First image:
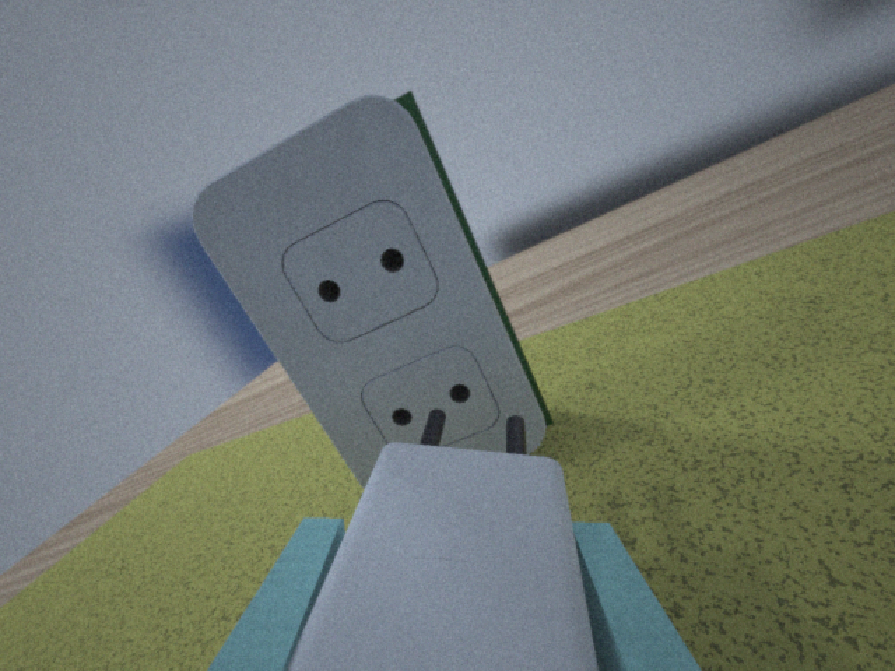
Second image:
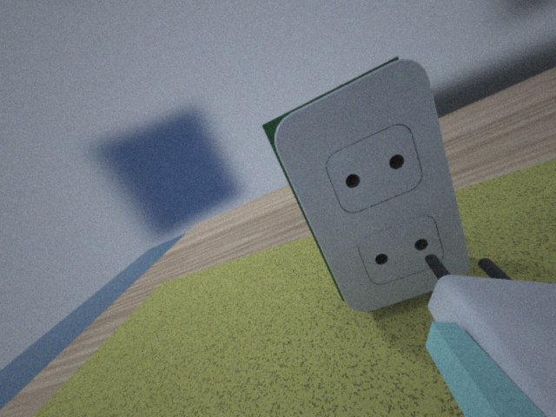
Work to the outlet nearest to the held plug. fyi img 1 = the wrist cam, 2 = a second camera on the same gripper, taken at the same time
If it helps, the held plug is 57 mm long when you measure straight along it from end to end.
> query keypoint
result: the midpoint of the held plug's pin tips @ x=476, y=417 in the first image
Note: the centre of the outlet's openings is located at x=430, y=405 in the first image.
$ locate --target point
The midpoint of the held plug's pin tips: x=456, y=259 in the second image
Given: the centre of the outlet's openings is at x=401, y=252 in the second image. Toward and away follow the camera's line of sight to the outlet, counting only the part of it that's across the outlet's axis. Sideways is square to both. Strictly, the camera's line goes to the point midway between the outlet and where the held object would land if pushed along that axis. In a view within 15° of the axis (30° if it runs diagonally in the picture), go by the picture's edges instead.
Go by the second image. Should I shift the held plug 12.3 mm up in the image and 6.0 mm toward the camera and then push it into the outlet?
No. That move goes the wrong way. Tilt the held plug's back end 11° up in the image, pivoting on its leading end. Turn it 25° counterclockwise, as seen from its back end. Move the held plug 12.3 mm down in the image and 6.0 mm toward the camera. Then guide it straight in.
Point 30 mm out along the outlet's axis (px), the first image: x=420, y=476
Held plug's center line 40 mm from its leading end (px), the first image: x=454, y=596
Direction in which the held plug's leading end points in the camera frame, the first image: [0.15, -0.44, 0.89]
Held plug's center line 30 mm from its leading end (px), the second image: x=519, y=330
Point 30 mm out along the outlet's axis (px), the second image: x=445, y=296
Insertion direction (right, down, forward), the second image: [0.02, -0.32, 0.95]
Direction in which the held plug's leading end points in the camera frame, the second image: [0.15, -0.44, 0.89]
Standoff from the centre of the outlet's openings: 16.1 mm
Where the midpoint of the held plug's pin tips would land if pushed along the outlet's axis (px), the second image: x=430, y=241
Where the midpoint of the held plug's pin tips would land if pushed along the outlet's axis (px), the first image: x=473, y=387
